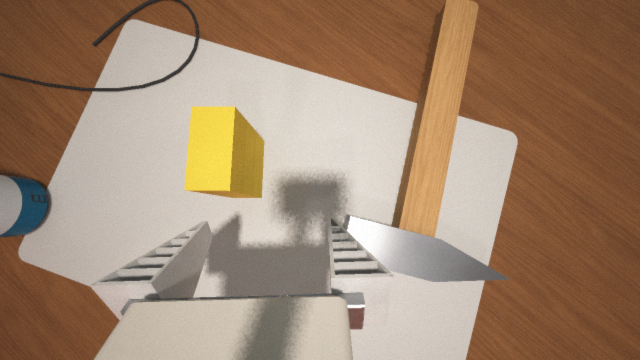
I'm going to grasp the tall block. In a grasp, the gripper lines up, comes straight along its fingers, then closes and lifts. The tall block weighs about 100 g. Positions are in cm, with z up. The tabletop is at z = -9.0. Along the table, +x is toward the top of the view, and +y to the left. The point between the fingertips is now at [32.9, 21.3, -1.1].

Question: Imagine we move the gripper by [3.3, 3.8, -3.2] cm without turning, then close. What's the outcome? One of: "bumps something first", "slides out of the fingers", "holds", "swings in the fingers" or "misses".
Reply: holds
